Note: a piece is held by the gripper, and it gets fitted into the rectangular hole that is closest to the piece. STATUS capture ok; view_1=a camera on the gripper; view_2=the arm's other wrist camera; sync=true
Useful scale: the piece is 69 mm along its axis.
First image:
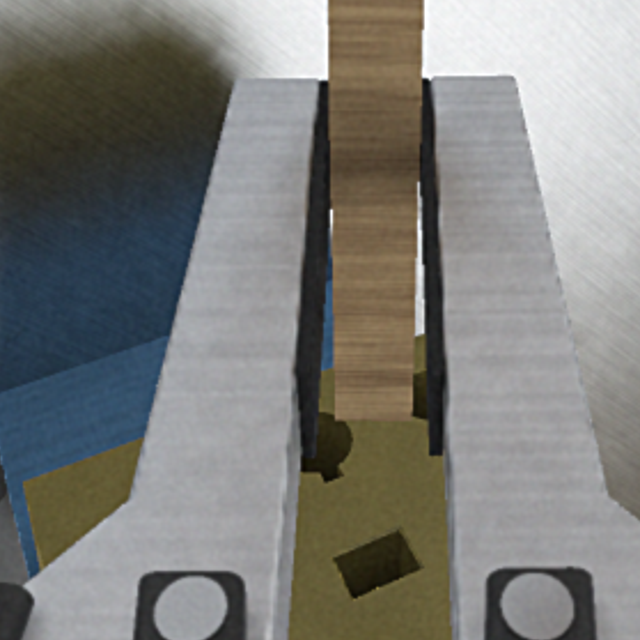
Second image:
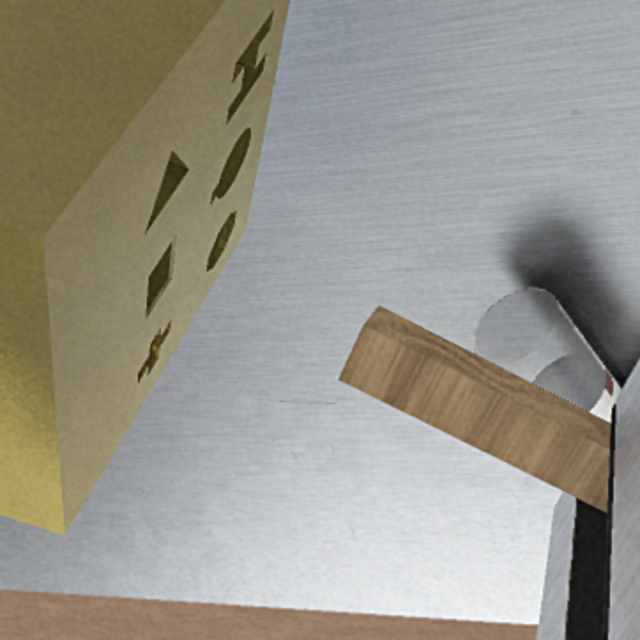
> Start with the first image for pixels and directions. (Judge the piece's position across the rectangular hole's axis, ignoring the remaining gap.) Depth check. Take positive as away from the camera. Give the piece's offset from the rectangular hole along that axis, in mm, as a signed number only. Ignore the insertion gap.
+3
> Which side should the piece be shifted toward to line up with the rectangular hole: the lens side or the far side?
the lens side
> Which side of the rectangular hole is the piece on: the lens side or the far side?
the far side
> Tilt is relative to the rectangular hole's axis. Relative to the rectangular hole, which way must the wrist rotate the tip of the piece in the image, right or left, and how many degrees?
Right, 2 degrees
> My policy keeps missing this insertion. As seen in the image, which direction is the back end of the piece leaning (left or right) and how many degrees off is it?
Right, 2 degrees
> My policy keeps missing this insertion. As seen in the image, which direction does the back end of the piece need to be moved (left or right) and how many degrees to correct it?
Left, 2 degrees
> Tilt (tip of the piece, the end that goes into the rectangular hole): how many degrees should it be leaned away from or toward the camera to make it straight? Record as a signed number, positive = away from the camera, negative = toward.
-7°
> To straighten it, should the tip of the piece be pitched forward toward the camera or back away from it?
The tip should be pitched forward toward the camera.
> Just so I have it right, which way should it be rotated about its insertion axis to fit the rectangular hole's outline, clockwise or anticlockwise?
Anticlockwise
